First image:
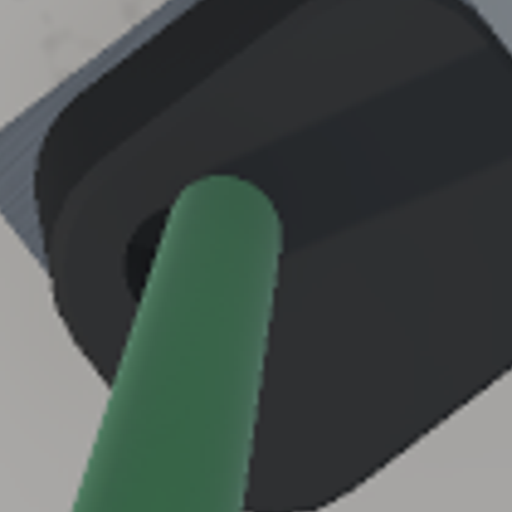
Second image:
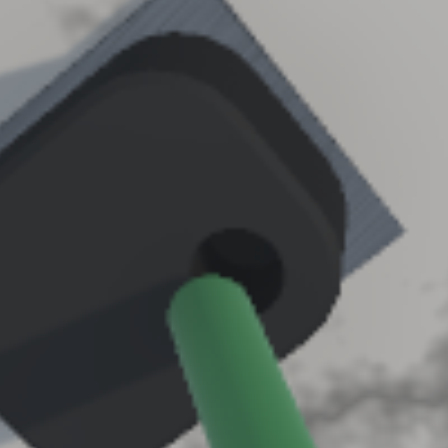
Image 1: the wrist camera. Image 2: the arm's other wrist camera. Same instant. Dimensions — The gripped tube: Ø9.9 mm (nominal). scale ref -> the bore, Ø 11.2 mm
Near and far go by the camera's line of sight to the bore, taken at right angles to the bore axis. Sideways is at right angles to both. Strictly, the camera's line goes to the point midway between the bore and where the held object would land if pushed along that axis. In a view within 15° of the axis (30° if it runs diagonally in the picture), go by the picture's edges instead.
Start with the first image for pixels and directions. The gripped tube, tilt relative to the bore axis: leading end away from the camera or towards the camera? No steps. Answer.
Away
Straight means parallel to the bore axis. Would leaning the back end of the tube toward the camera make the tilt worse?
Yes
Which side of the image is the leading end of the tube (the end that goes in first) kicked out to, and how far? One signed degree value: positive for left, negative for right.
-12°
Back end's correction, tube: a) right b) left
a
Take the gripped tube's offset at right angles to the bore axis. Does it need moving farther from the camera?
Yes.
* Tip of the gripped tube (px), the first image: [224, 231]
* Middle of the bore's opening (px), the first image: [185, 265]
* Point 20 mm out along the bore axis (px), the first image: [221, 359]
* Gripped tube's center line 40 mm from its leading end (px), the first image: [181, 416]
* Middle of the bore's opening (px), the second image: [236, 274]
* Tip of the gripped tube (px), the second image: [210, 316]
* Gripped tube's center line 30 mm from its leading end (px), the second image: [251, 421]
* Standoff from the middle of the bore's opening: 2.9 mm
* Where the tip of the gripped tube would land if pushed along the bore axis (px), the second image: [212, 307]
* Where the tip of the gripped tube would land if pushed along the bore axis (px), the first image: [219, 220]
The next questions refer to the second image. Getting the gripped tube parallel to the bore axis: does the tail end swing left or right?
Left
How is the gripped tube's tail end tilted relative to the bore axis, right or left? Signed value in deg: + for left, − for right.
-13
